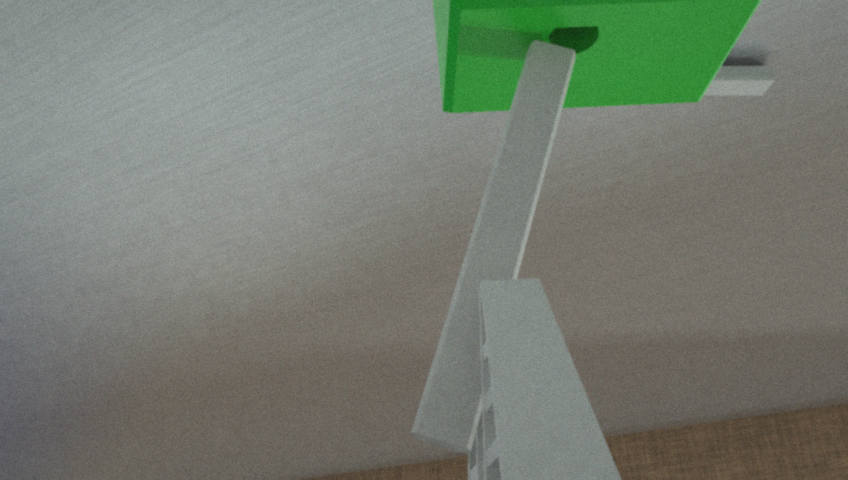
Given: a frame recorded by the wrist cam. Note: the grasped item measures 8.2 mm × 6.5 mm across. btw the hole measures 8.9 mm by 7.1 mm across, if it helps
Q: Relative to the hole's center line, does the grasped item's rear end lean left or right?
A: left
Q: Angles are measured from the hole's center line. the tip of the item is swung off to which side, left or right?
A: right
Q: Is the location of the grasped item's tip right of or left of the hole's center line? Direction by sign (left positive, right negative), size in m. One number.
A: 0.0040
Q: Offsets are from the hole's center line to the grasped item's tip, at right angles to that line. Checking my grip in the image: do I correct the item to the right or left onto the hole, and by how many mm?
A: Right, 4.0 mm
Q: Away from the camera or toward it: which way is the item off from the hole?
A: away
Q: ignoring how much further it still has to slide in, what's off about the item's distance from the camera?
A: it's too far
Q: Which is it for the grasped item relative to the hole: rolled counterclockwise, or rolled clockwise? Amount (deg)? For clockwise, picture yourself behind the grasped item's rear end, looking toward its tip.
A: 1° clockwise
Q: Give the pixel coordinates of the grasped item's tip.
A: [551, 54]
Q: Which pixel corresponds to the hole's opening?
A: [572, 37]
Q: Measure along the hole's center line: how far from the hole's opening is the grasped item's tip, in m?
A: 0.0016 m
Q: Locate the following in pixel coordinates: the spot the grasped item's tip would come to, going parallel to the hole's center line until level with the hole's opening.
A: [550, 46]
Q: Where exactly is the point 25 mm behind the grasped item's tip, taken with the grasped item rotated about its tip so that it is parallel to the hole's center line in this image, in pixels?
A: [574, 177]
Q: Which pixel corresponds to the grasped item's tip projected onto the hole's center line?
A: [574, 45]
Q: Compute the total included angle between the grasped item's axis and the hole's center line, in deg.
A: 21
